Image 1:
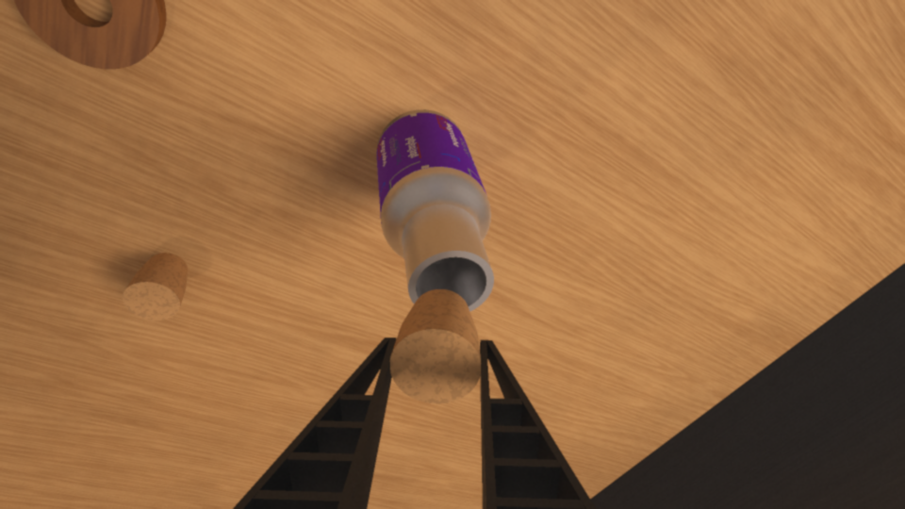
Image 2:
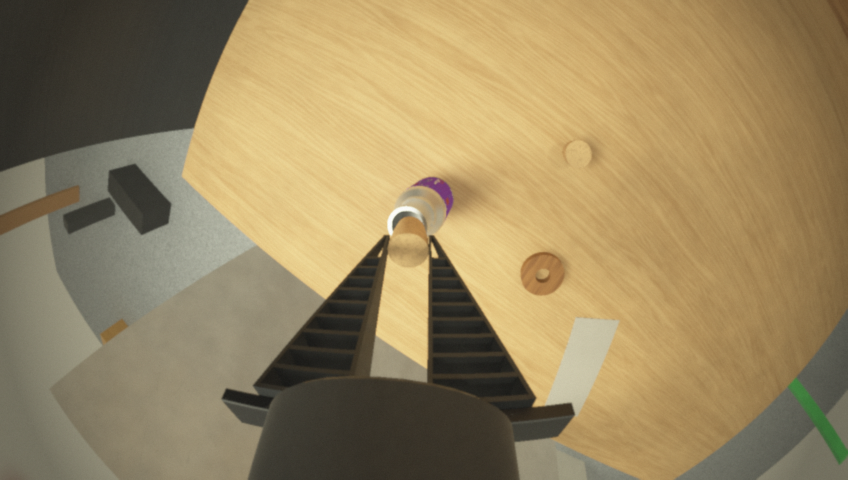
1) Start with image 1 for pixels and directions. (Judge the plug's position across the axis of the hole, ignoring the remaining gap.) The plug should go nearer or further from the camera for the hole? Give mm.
Nearer, 2 mm.
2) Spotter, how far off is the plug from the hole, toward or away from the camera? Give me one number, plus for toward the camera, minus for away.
-2 mm
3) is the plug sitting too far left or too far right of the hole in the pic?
too far left
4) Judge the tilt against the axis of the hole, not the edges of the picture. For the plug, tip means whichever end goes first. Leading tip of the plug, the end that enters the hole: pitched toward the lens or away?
Away
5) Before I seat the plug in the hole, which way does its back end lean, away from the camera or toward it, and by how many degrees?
Toward the camera, by 13.8 degrees.
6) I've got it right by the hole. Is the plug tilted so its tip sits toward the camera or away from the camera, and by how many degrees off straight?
Tip away from the camera, 13.8°
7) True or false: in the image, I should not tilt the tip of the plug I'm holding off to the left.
False
